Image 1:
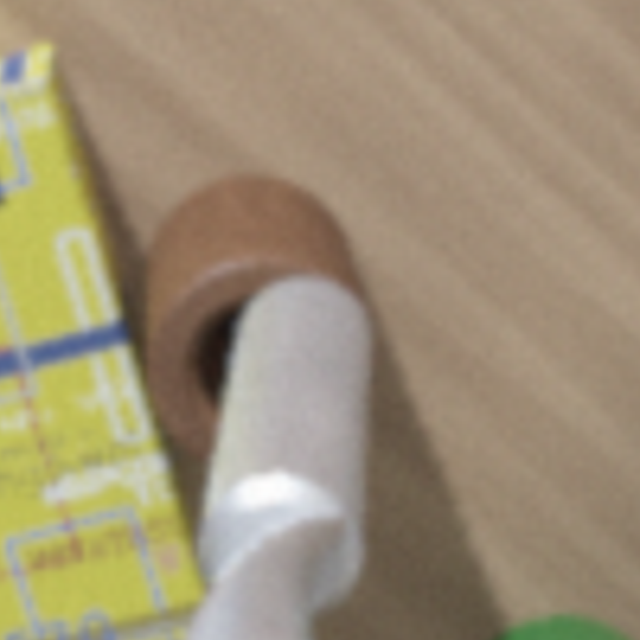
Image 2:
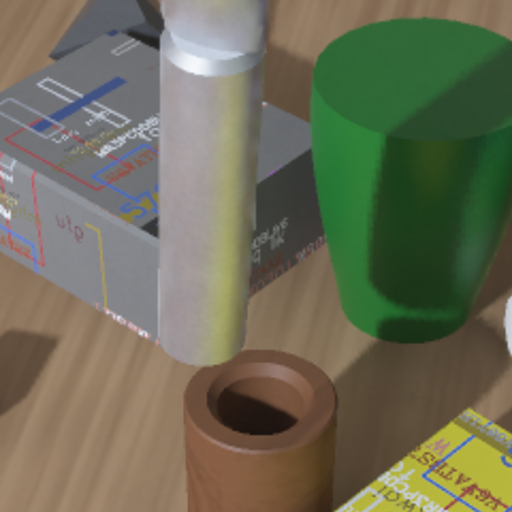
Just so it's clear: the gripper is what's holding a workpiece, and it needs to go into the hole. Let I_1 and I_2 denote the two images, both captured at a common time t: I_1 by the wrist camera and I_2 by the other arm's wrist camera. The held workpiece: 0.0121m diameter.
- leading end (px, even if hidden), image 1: [305, 337]
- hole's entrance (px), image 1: [262, 371]
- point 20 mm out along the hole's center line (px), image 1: [272, 450]
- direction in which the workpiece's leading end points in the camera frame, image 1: [0.08, -0.50, 0.86]
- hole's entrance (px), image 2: [260, 398]
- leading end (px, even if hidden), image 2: [201, 340]
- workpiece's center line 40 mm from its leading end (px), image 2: [211, 95]
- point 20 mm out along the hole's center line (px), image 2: [261, 286]
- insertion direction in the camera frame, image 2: [0.00, 0.65, 0.76]
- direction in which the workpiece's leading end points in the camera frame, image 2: [-0.06, 0.58, 0.81]
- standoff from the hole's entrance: 11.5 mm
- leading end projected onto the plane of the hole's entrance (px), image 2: [203, 402]
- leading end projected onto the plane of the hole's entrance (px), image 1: [298, 296]
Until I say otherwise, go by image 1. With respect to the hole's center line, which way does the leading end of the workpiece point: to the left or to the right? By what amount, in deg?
right, 6 degrees
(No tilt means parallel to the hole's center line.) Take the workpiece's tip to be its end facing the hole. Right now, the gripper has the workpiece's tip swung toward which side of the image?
Right
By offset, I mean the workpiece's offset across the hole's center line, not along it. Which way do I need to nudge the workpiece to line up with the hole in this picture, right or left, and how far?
Left, 4.5 mm
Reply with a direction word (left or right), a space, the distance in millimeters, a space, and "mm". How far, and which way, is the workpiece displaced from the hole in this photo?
right 4.5 mm
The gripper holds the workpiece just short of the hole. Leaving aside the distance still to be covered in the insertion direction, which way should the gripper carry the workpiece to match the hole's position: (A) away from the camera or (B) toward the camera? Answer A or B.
A
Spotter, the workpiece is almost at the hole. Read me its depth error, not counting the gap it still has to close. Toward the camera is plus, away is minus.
+6.8 mm
